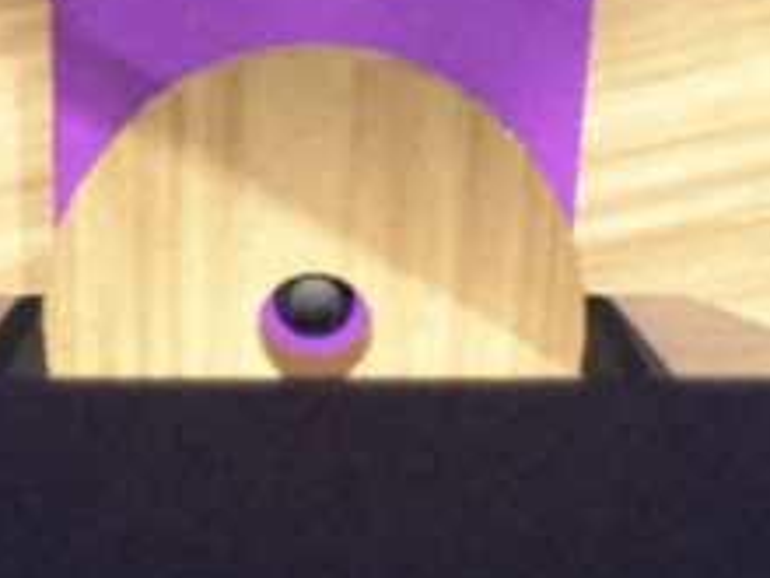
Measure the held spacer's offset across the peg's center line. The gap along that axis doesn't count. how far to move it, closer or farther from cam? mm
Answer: farther, 1.0 mm
